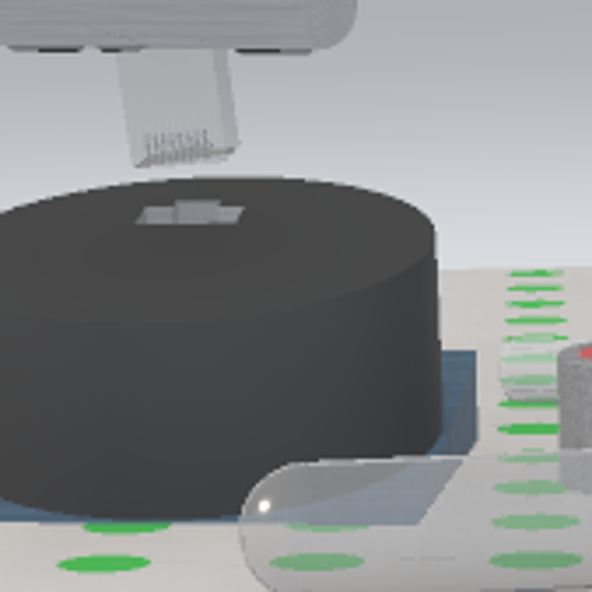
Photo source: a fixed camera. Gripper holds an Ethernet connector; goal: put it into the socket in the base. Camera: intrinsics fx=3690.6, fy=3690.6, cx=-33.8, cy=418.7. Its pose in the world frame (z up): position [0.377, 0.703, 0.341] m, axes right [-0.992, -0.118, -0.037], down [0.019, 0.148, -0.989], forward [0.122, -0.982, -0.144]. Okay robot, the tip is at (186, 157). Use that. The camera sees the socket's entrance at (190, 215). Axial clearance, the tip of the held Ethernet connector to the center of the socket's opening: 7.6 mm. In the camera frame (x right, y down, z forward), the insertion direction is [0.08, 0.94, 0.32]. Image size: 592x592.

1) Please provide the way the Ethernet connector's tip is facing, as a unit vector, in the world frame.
[-0.10, -0.18, -0.98]
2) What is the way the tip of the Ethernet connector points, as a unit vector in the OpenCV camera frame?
[0.16, 0.94, 0.31]
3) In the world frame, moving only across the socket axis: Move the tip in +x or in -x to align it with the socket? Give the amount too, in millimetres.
+x, 0.1 mm
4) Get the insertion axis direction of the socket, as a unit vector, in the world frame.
[-0.02, -0.19, -0.98]
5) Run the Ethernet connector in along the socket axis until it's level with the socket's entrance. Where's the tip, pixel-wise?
(190, 219)
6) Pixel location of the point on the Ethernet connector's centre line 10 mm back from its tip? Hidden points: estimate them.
(174, 76)
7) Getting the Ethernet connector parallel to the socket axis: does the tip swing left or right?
left
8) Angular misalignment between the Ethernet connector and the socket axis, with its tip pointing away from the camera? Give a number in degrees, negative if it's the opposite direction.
-1
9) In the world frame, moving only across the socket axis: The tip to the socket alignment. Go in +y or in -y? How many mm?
-y, 1.9 mm
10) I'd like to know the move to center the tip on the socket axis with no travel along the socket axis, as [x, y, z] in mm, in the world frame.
[0.1, -1.9, 0.4]
